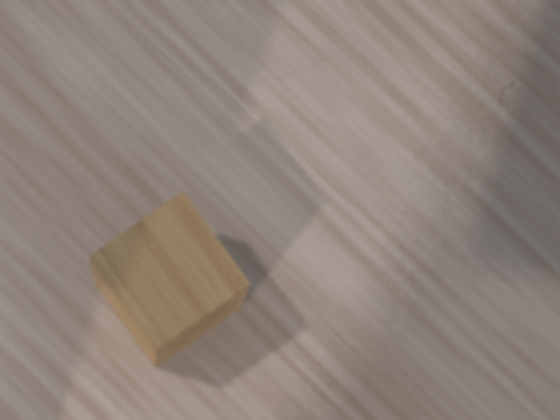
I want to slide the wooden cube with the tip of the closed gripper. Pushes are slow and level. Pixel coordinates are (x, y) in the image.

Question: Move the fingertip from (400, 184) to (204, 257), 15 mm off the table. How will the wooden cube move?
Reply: It slides along with almost no turn.
